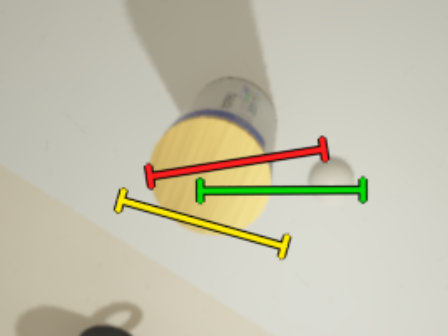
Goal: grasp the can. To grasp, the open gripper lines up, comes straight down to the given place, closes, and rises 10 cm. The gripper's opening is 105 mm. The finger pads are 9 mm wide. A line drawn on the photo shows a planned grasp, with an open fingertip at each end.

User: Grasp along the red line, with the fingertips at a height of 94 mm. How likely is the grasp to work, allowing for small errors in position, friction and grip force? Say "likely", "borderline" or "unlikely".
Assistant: likely
